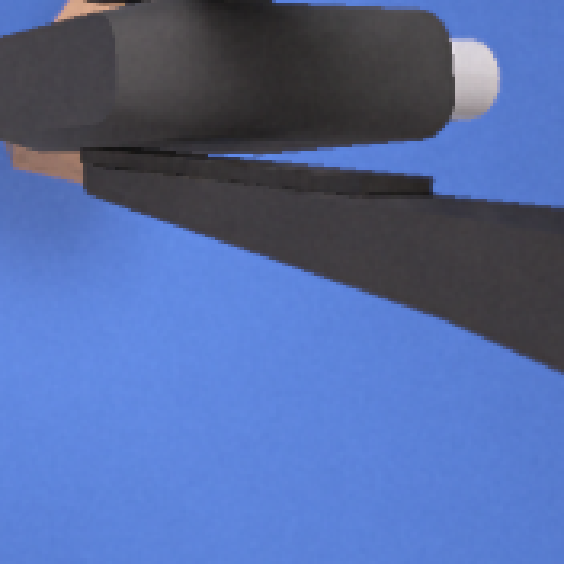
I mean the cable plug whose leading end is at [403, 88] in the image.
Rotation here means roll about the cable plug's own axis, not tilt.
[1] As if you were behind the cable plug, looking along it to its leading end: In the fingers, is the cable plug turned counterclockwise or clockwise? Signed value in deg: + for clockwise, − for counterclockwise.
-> -7
